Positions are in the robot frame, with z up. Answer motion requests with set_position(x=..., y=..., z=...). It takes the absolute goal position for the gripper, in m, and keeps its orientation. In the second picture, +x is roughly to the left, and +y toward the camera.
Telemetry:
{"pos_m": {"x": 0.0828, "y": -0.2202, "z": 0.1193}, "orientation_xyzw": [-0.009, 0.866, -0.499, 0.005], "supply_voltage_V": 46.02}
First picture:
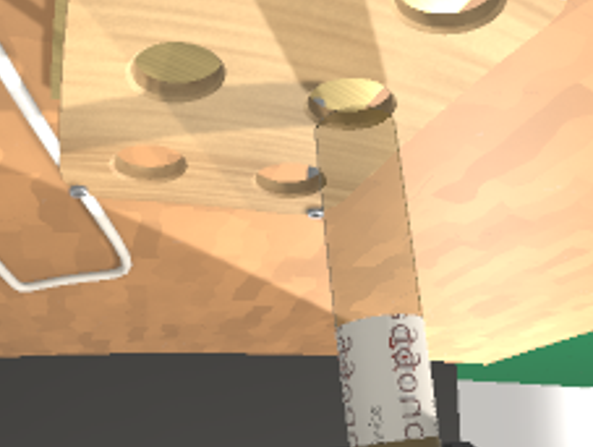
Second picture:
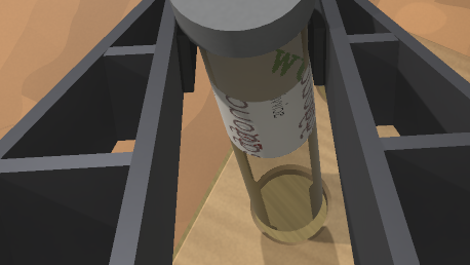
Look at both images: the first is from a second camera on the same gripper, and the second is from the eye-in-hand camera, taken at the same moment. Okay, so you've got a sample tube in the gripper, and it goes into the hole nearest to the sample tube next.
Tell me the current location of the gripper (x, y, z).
{"x": 0.0828, "y": -0.2202, "z": 0.1193}
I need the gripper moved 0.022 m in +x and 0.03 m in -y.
set_position(x=0.1048, y=-0.2502, z=0.1193)
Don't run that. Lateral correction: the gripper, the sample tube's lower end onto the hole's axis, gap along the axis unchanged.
set_position(x=0.0818, y=-0.2202, z=0.1193)
